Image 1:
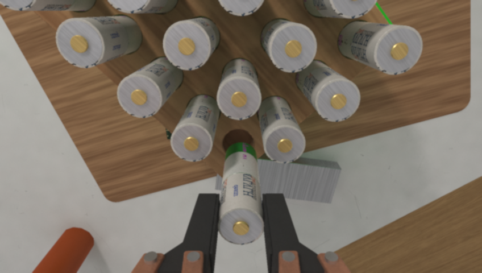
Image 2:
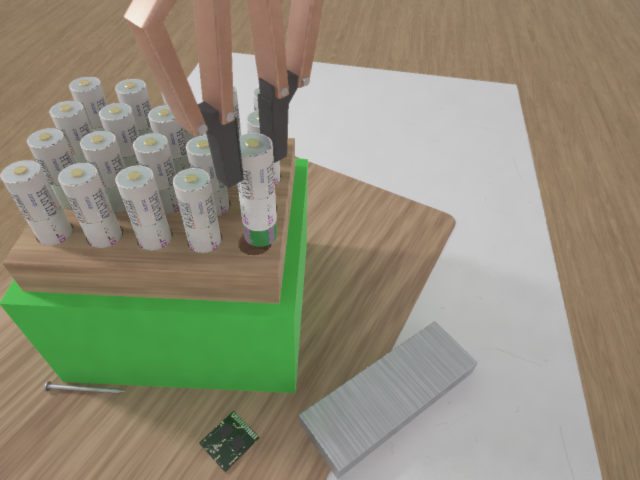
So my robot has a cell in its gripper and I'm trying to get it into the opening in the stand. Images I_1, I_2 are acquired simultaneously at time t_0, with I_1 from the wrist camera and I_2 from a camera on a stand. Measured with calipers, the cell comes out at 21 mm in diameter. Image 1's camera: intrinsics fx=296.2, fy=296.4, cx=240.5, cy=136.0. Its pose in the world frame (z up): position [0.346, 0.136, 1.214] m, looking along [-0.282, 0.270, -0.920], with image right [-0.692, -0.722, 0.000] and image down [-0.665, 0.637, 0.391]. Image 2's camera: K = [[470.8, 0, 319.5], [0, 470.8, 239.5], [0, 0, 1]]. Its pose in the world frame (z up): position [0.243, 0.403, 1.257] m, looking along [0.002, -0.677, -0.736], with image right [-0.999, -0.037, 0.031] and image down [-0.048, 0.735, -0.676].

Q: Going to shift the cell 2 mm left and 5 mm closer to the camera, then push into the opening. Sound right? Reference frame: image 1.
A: Yes. It's already straight, so go ahead.
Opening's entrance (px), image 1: (238, 144)
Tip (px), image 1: (240, 156)
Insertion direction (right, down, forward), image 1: [0.00, -0.39, 0.92]
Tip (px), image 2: (260, 234)
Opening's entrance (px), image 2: (254, 242)
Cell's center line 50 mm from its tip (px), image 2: (255, 173)
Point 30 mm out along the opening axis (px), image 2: (251, 208)
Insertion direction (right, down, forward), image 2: [-0.03, 0.68, 0.74]
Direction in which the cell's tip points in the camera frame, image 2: [-0.03, 0.68, 0.74]
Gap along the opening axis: 9 mm
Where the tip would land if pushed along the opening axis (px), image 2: (261, 244)
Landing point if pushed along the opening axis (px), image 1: (240, 150)
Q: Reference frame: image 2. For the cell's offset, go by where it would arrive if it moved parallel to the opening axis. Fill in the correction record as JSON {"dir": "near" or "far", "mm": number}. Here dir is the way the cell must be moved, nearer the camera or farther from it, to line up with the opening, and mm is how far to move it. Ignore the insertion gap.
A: {"dir": "far", "mm": 3}
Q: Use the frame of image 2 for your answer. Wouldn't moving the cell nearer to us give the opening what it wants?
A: No
